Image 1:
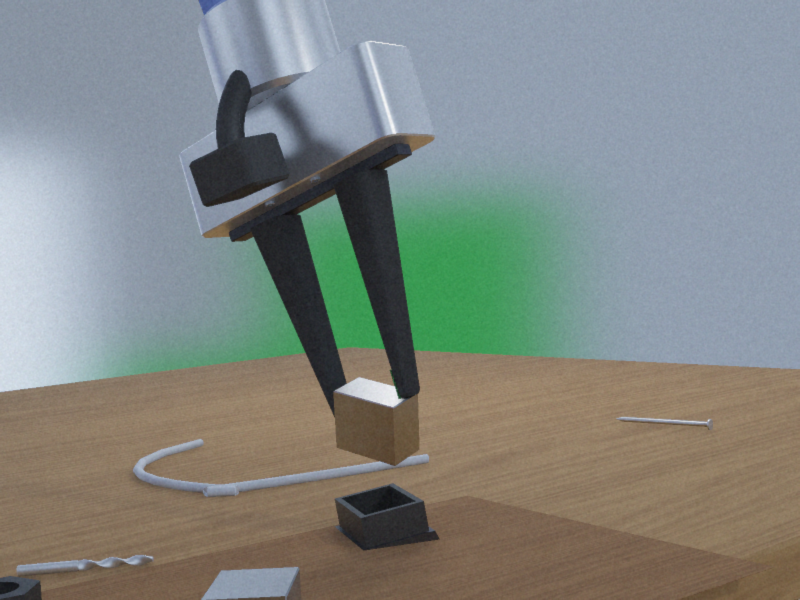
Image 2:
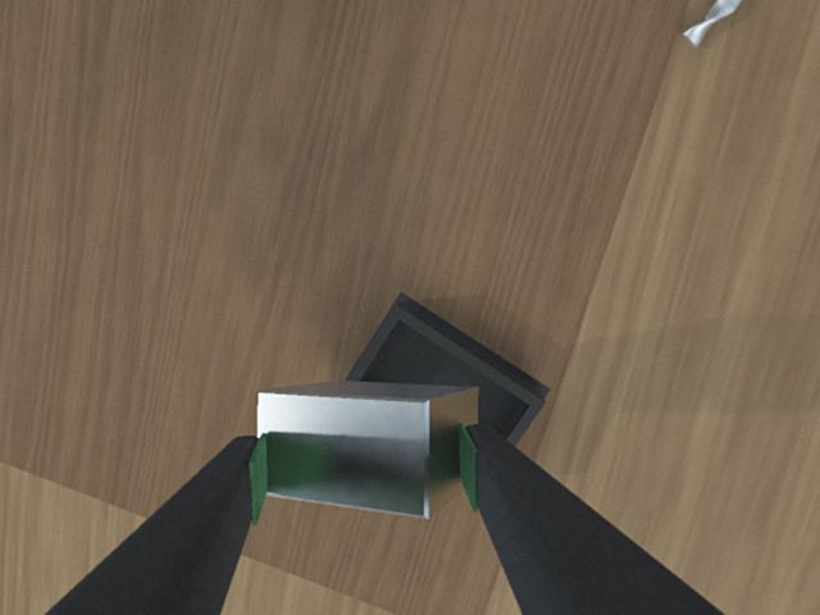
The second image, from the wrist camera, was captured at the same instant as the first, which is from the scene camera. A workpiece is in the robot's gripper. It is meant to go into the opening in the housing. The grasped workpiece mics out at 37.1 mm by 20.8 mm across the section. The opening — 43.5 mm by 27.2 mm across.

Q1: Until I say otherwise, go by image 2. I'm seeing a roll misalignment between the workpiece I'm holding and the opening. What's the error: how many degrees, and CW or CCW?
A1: 34° CCW
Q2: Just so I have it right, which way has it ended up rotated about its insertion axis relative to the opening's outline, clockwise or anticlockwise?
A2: Anticlockwise
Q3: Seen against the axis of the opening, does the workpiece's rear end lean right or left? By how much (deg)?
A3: 15° left
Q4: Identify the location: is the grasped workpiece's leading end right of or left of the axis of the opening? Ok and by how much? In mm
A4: 6.0 mm left
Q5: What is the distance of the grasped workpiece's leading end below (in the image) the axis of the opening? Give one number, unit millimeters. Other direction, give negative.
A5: +0.6
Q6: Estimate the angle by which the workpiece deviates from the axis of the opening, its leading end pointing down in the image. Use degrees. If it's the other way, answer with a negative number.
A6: +6
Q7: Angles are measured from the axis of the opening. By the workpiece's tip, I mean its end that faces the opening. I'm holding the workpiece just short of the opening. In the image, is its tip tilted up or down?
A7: Down
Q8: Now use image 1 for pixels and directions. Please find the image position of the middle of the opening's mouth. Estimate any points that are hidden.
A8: (377, 499)
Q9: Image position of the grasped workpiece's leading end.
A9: (377, 449)
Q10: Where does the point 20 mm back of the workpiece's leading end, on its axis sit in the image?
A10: (376, 413)
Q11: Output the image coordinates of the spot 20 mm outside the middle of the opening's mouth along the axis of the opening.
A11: (370, 461)
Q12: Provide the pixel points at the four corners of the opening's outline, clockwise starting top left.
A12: (341, 498), (389, 485), (416, 501), (364, 515)
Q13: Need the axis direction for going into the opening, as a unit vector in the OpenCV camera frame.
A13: [0.18, 0.98, 0.08]
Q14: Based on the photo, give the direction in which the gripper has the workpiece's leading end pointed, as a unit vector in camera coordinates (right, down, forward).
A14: [0.03, 0.94, 0.33]
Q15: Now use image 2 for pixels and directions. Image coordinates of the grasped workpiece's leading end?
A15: (403, 427)
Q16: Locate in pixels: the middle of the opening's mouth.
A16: (437, 401)
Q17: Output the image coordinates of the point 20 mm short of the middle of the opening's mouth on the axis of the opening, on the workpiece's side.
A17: (430, 419)
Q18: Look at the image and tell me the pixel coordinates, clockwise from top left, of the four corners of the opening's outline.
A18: (398, 319), (530, 405), (476, 483), (348, 397)
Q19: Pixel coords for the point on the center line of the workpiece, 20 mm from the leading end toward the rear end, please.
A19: (365, 440)
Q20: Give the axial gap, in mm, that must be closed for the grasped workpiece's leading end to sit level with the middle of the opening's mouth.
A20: 26.4 mm
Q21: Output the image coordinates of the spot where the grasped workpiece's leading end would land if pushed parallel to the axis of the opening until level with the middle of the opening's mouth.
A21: (416, 402)
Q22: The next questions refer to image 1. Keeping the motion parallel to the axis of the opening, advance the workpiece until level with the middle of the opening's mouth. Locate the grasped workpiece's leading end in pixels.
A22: (387, 499)
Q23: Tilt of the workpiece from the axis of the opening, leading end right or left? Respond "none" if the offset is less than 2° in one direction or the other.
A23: Left
